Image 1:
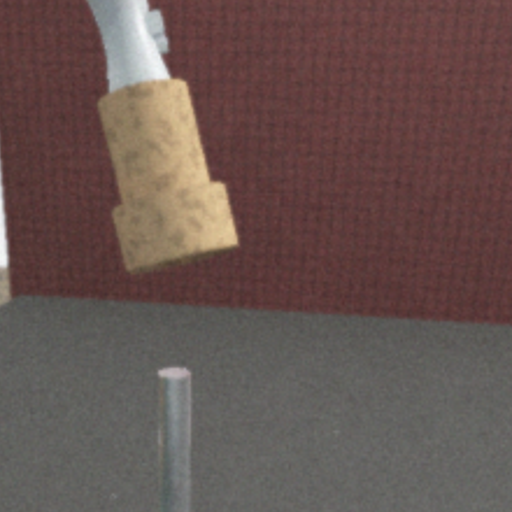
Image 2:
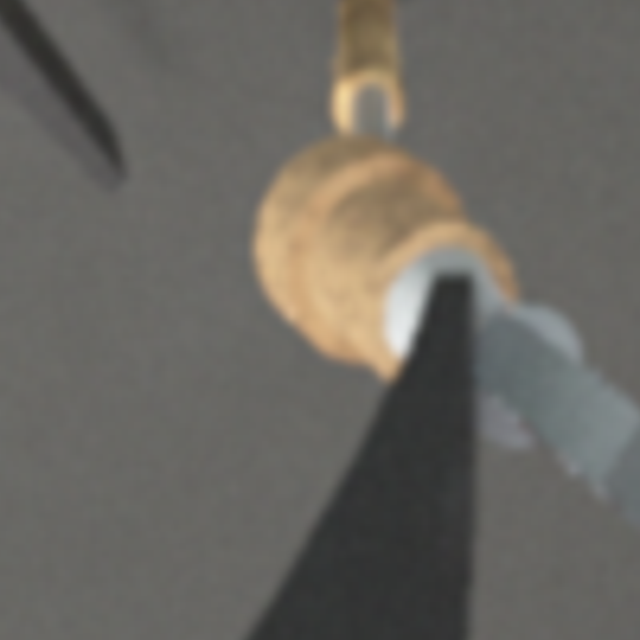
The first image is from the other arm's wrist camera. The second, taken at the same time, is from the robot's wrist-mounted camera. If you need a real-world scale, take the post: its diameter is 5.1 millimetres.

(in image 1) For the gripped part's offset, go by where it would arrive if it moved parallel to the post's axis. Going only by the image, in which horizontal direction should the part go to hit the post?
Leftward

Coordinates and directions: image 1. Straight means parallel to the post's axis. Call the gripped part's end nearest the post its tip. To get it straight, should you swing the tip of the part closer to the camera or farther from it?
farther

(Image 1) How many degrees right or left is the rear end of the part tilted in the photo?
14° left.

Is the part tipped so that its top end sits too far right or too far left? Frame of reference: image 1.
left

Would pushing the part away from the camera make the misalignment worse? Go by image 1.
No

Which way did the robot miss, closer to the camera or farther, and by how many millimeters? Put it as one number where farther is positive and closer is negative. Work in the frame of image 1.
-2.4 mm
